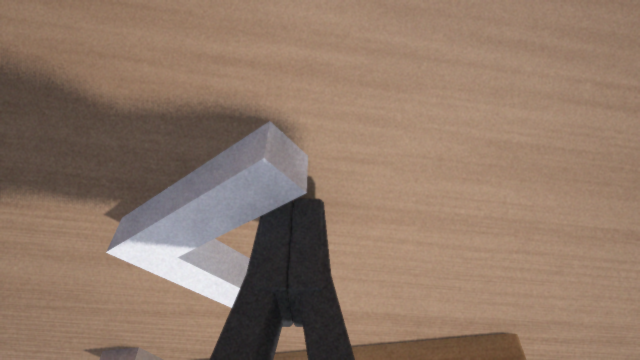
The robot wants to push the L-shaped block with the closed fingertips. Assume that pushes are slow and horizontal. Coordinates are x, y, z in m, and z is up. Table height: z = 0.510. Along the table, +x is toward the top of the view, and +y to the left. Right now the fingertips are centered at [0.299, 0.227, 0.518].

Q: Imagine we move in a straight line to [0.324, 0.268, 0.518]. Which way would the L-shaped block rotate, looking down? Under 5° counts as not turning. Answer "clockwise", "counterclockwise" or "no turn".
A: counterclockwise

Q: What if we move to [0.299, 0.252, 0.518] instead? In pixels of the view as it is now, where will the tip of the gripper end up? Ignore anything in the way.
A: [222, 222]

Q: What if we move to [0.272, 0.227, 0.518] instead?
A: [299, 262]

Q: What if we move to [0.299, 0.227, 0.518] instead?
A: [295, 222]
